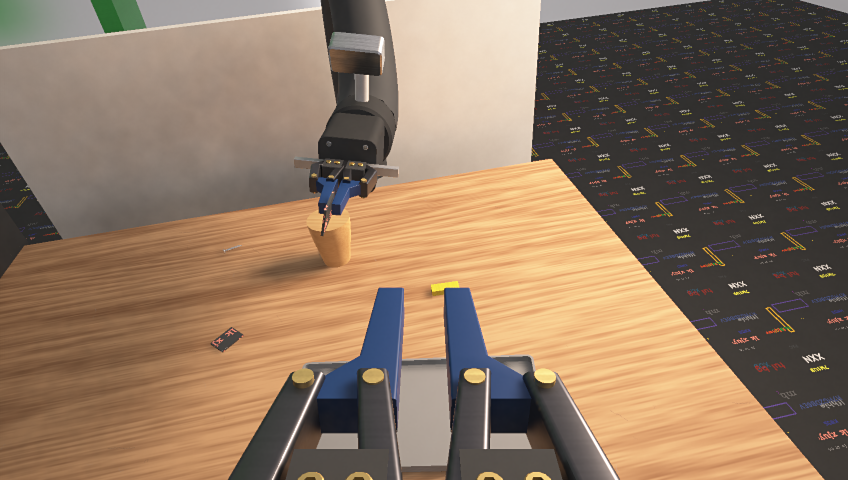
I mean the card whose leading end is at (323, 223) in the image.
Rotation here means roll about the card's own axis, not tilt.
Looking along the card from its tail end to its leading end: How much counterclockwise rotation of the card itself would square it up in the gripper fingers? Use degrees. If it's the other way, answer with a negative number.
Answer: -8

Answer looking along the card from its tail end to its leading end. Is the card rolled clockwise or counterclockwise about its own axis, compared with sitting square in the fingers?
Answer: counterclockwise
